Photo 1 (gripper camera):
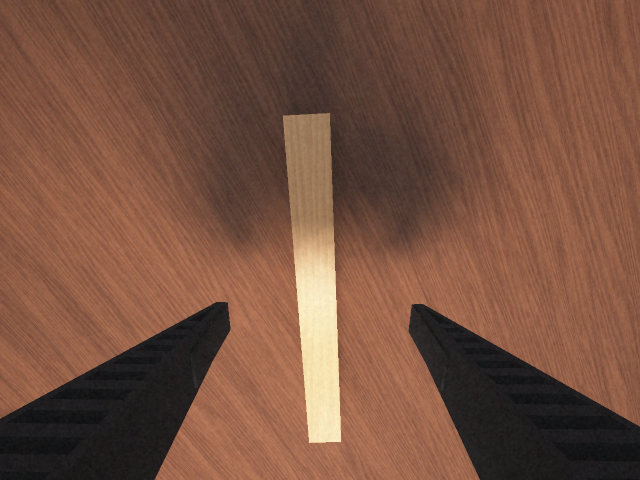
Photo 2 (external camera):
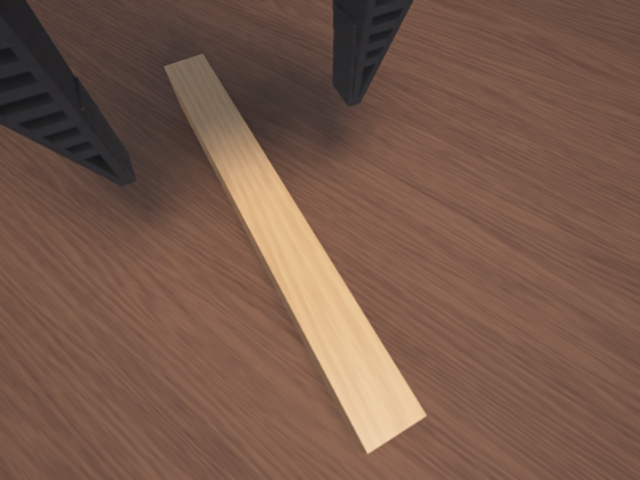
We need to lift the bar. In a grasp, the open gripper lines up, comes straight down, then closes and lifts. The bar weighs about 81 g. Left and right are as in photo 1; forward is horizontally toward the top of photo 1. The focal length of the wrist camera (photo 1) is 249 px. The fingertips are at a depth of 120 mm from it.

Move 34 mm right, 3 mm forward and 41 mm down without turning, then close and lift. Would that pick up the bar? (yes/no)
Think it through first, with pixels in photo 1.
Open fingertips: [305, 276] and [441, 277]
Their height above the table: 14 mm
Way in: a finger hits the bar at [302, 296].
Answer: no
